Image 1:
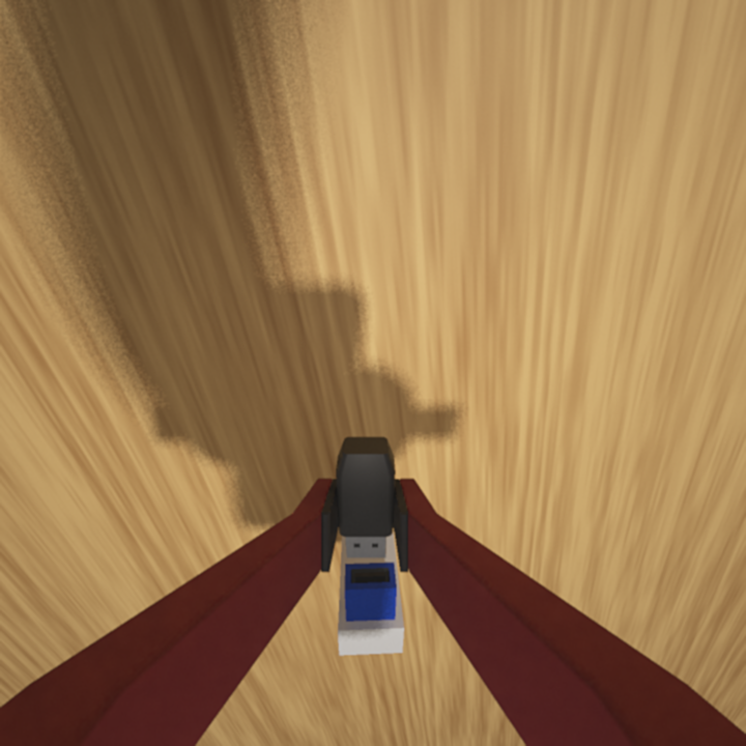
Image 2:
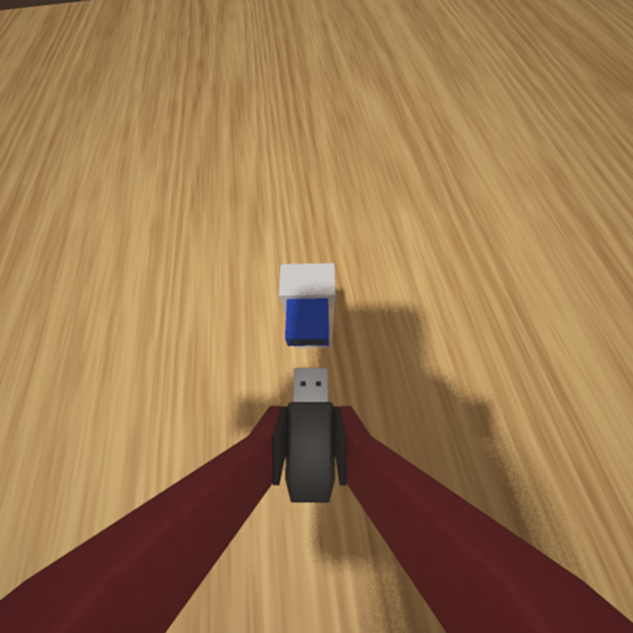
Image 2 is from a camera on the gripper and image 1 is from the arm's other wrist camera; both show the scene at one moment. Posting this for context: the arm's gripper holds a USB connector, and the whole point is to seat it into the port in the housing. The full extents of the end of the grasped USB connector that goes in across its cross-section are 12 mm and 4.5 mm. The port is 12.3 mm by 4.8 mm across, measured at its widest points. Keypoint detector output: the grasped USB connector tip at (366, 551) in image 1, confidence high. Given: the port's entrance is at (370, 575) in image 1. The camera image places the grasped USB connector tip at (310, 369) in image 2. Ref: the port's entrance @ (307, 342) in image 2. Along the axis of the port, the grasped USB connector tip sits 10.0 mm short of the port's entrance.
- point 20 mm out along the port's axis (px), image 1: (370, 530)
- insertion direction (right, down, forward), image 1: [0.00, 0.90, 0.43]
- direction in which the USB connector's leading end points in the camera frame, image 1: [0.00, 0.90, 0.43]
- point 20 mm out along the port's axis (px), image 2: (307, 397)
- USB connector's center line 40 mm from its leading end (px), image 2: (310, 499)
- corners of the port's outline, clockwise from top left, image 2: (290, 340), (324, 339), (324, 344), (291, 344)
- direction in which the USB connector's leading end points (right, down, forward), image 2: [0.00, -0.90, 0.43]
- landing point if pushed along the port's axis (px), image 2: (311, 342)
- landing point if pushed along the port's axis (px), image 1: (366, 573)
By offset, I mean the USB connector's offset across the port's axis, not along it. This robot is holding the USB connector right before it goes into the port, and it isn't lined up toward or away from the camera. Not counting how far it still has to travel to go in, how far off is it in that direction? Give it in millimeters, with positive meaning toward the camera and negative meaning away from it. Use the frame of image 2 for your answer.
-0.7 mm
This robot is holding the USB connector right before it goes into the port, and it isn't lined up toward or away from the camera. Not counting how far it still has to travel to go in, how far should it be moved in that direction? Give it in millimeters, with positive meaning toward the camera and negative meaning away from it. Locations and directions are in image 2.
+0.7 mm
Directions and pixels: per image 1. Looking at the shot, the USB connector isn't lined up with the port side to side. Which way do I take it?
Right
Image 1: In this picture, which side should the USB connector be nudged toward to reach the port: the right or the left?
It should be nudged toward the right.
